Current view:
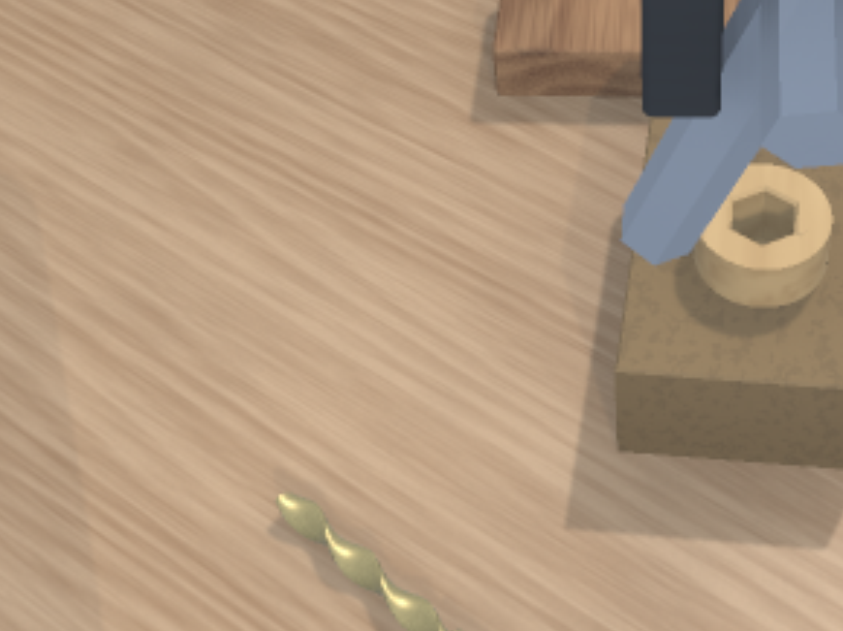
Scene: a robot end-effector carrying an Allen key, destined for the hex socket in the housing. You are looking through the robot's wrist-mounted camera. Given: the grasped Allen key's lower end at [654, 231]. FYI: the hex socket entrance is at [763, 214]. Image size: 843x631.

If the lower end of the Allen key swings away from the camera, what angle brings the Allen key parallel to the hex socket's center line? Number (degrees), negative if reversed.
-11
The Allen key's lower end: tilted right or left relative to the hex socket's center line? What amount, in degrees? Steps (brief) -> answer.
Lower end at [654, 231]
30 mm back along its center line: [744, 87]
If it were straight, that would be at [653, 31]
The difference has a component of 92.8 px right
At about 10.33 px/mm, that's 92.8 / 10.33 = 9.0 mm
Its tail end leans asin(9.0 / 30) = 17° that way, so its lower end points left
Final answer: left, 17°
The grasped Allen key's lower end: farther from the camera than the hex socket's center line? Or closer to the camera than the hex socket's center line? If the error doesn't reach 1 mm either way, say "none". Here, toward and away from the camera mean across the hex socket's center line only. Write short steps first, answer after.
Lower end at [654, 231], hex socket at [763, 214]
Gap along the axis ≈ 25.1 mm
Pushed straight in, it lands at [655, 364]
Its miss has a component of 153.6 px closer to the camera
Scale that way ≈ 6.23 px/mm
Offset = 153.6 / 6.23 = 24.7 mm
Final answer: closer
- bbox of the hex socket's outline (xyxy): [731, 189, 795, 241]
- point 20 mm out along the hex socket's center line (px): [770, 110]
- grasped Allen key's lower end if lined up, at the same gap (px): [772, 81]
